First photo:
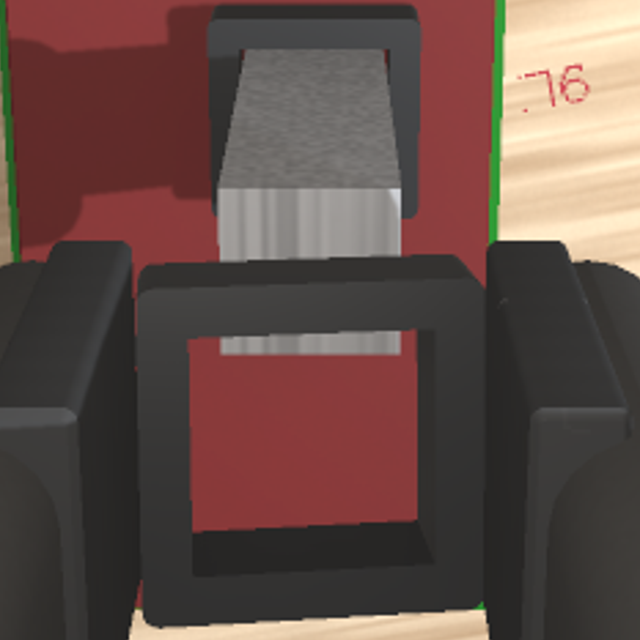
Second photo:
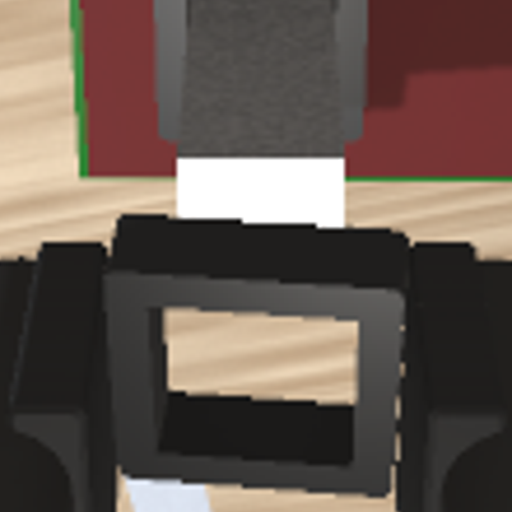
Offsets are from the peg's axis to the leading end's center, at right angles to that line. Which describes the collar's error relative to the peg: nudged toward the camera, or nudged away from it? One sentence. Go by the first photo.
It's nudged away from the camera.
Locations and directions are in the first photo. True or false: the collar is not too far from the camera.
False
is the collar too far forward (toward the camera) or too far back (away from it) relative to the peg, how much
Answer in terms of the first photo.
too far back, 2 mm
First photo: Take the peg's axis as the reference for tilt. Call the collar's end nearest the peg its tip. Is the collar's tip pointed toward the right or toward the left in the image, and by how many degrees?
Toward the left, 6°
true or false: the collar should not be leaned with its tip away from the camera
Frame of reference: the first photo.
true
